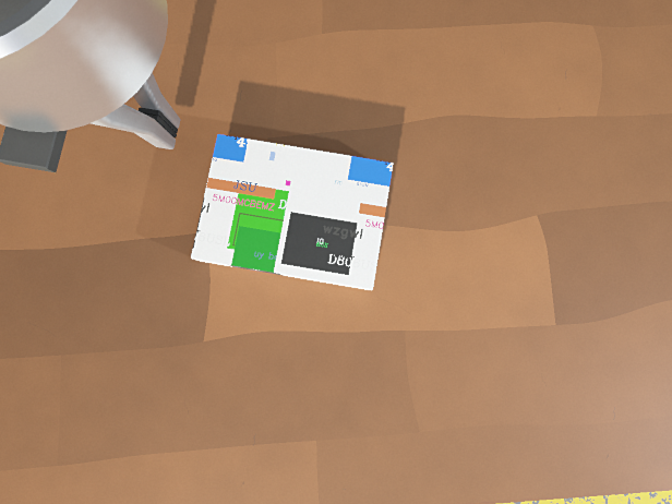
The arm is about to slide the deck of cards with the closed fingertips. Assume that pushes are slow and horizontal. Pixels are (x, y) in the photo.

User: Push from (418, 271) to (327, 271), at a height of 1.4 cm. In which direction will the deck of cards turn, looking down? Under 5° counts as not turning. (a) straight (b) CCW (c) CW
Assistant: c
